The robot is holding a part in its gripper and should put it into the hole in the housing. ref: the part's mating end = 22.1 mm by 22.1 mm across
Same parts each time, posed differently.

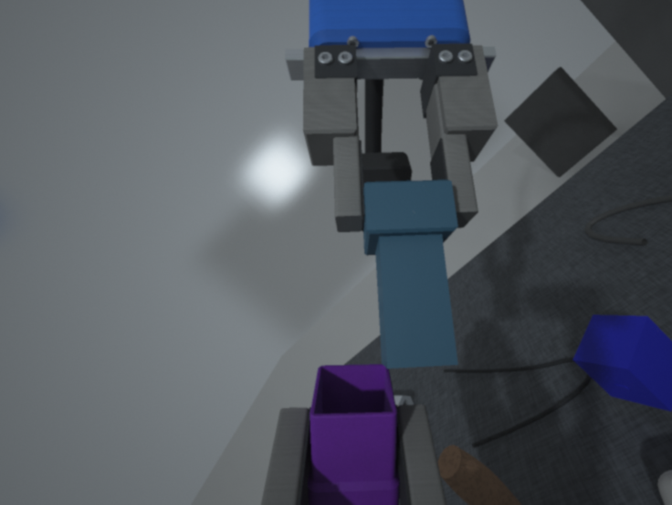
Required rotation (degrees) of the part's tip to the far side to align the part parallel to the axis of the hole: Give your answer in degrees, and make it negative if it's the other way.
29
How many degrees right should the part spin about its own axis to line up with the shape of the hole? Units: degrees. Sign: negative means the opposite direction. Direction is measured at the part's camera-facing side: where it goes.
0
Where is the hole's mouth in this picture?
[353, 387]
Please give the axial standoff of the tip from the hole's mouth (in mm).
5.9 mm

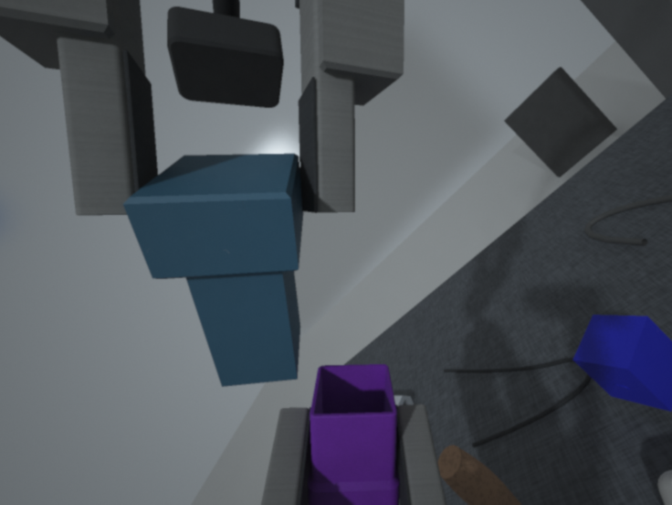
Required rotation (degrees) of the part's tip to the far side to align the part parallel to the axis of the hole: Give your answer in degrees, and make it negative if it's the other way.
-18
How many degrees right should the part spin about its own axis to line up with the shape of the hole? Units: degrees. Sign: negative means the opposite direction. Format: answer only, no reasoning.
-5
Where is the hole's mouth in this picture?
[353, 387]
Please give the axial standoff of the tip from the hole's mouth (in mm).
11.3 mm

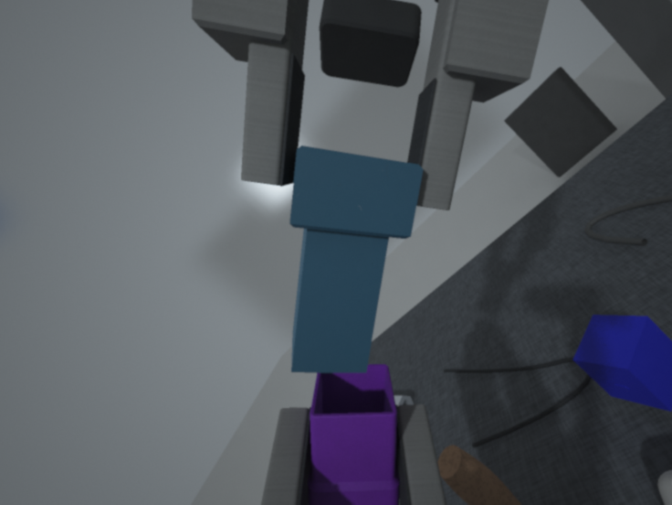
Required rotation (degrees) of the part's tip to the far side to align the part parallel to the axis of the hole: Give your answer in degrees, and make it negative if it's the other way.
-1
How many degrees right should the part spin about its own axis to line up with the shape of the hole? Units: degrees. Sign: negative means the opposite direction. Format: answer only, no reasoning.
-9
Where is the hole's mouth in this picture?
[353, 387]
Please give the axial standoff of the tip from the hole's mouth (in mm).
13.1 mm

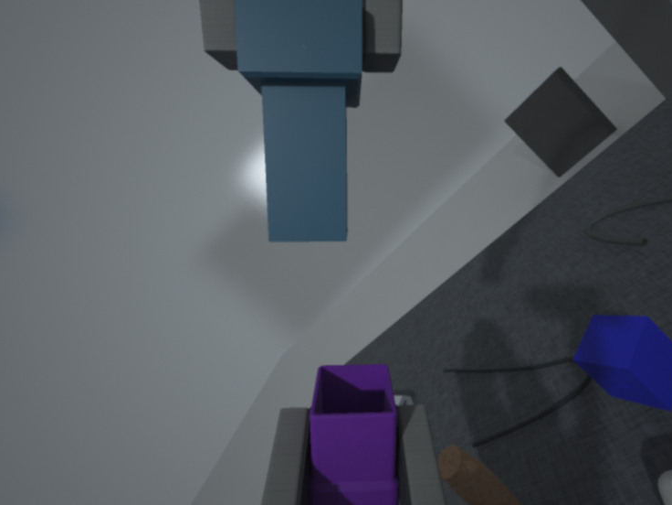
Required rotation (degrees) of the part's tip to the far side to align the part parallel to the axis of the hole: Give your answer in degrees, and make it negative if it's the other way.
3
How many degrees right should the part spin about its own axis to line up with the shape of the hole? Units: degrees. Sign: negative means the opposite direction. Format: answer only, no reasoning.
0
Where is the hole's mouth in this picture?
[353, 387]
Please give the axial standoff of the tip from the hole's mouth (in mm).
49.8 mm

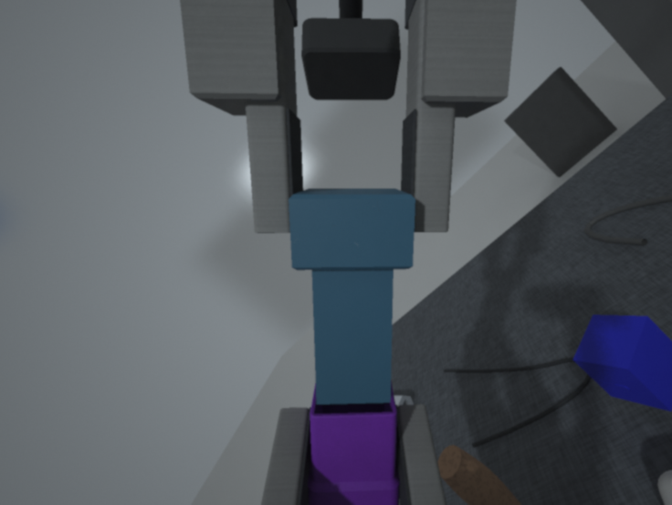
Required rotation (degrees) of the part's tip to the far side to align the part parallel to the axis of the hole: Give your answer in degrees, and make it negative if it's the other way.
0
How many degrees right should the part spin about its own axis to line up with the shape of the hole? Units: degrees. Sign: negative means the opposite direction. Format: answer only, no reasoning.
0
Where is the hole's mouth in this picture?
[353, 387]
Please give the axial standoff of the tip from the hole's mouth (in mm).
2.6 mm

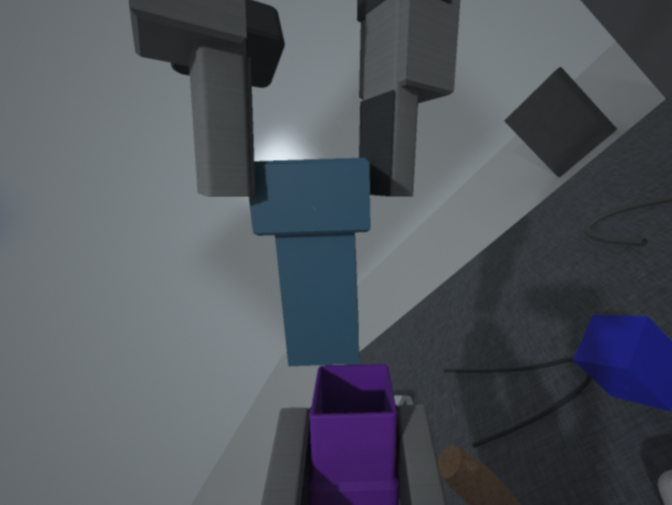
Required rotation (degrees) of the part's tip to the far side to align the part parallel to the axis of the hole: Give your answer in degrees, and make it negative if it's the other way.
-2
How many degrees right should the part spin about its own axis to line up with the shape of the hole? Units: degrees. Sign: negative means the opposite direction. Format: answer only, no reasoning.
1
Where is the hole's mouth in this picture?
[353, 387]
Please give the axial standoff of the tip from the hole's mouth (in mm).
11.8 mm
